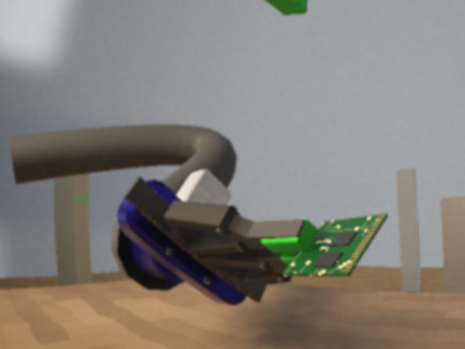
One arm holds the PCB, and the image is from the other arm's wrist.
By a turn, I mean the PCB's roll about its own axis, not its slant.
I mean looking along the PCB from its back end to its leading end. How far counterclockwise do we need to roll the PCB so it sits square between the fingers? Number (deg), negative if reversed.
-17

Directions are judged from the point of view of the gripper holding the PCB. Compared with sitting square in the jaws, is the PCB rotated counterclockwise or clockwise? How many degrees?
counterclockwise, 17°

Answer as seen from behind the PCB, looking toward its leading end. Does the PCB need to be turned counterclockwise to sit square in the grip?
no
